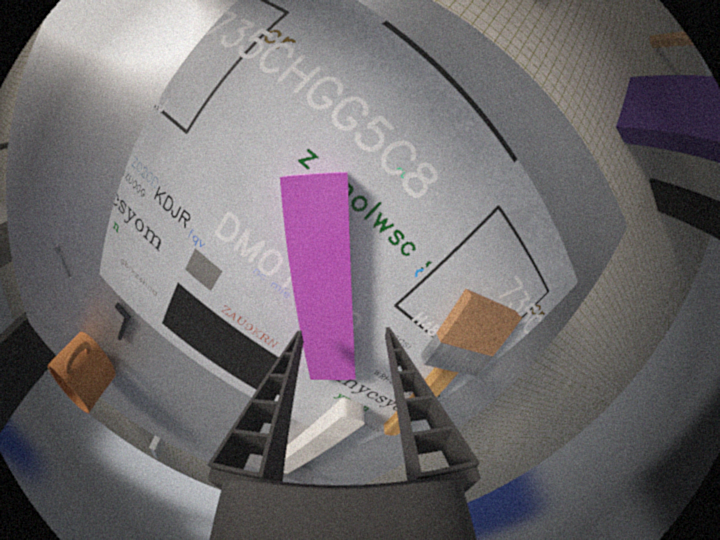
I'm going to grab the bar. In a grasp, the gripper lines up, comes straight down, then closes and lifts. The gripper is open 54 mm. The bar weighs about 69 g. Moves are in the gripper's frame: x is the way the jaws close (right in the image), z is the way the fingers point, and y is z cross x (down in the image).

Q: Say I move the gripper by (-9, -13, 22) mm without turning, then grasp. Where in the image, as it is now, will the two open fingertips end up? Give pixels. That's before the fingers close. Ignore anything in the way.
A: (292, 302) and (368, 299)

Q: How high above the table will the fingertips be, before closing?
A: 7 mm

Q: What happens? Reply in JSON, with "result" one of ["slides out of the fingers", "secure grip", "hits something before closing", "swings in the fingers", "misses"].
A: {"result": "secure grip"}
